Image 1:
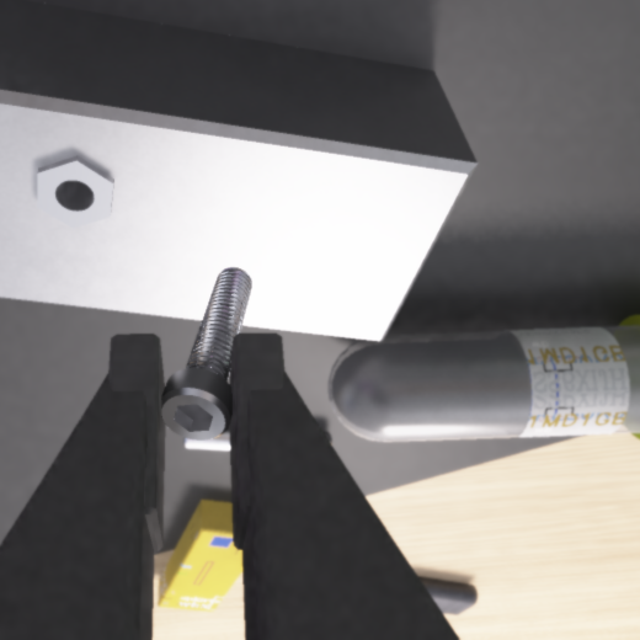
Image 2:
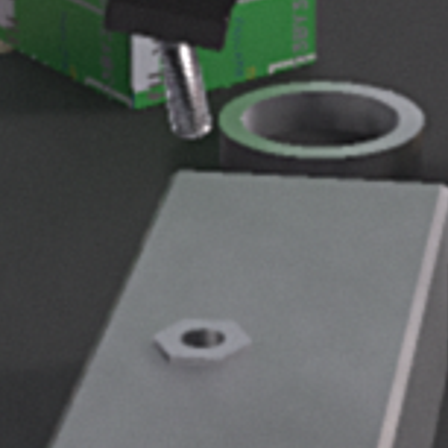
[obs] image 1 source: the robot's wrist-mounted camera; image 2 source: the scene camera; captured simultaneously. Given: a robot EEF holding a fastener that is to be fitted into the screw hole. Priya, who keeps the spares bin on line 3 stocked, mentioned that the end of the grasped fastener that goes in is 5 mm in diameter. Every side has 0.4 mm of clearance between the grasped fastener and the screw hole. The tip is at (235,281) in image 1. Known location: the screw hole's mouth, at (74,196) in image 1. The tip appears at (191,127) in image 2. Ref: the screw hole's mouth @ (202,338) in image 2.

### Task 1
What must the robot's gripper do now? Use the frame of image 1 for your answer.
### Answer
Tilt the fastener's back end 13° right and 6° away from the camera, pivoting on its tip. Move the fastener 23 mm left and 4 mm away from the camera. Then guide it straight in.
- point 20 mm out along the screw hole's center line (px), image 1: (56,289)
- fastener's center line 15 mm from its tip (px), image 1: (211,356)
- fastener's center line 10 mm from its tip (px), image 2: (180,65)
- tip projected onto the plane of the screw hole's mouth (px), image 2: (193,263)
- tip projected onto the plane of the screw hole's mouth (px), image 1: (230,190)
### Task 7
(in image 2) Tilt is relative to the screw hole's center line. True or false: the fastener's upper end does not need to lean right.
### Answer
false
